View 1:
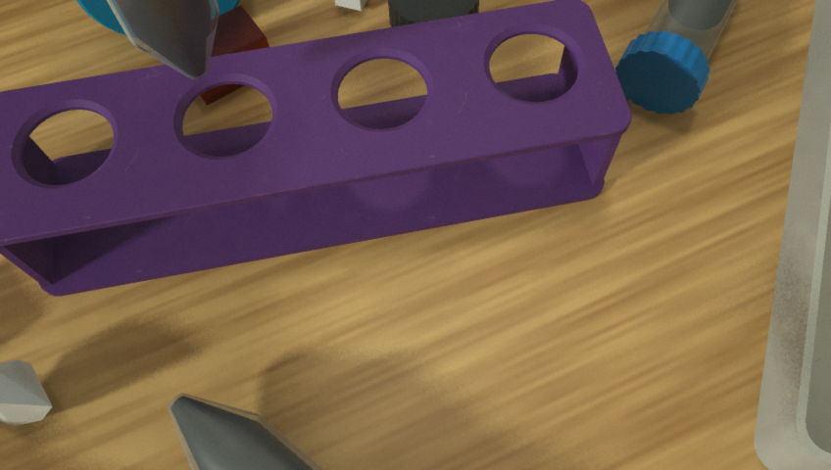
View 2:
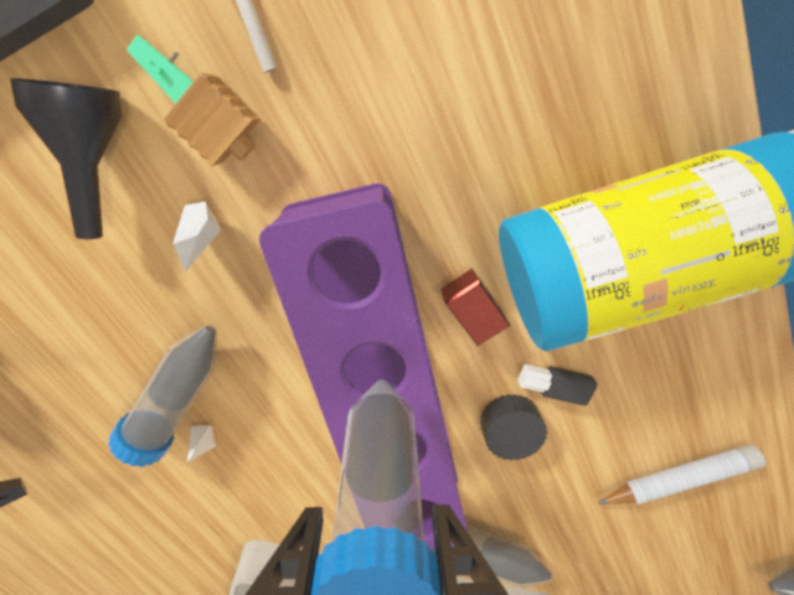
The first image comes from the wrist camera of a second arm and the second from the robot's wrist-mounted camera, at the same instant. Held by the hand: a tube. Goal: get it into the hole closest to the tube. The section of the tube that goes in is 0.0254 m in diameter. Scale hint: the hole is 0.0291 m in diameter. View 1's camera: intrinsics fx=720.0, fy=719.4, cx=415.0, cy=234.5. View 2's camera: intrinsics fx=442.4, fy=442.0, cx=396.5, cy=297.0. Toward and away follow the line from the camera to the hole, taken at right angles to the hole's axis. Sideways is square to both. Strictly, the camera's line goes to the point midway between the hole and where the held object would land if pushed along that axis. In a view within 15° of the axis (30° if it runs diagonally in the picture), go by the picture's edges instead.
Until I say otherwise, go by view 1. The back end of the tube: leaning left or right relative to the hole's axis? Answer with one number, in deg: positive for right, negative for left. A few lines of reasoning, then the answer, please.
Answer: Tip at x=197, y=71
20 mm back along its center line: x=175, y=24
If it were straight, that would be at x=175, y=24
The difference has a component of 0.3 px left
At about 3.74 px/mm, that's 0.3 / 3.74 = 0.1 mm
Its back end leans asin(0.1 / 20) = 0° that way
Answer: 0

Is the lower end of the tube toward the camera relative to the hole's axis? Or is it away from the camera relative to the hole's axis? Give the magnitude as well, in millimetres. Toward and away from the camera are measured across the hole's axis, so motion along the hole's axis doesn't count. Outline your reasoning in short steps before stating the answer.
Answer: View 1: tip at x=197, y=71, hole at x=225, y=115
View 2: tip at x=382, y=386, hole at x=375, y=372
Let g be the gap along the axis, d the offset away from view 1's camera, and s the offset to the right in view 1
s ≈ -2.3 mm
In view 1 it looks 14.8 mm out along the axis: 0.62 g + 0.78 d + 0.01 s = 14.8
In view 2 it looks 5.8 mm out along the axis: 0.55 g - 0.44 d + 0.71 s = 5.8
Solving: g = 17.6 mm, d = 5.1 mm
Answer: away, 5.1 mm

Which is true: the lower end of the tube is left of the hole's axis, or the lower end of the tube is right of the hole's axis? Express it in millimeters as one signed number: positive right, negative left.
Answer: -2.3
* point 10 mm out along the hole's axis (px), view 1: x=216, y=96
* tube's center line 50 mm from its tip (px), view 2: x=379, y=475
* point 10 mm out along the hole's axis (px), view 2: x=374, y=384
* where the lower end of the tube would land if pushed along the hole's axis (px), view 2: x=382, y=364
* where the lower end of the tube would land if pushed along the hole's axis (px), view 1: x=213, y=106
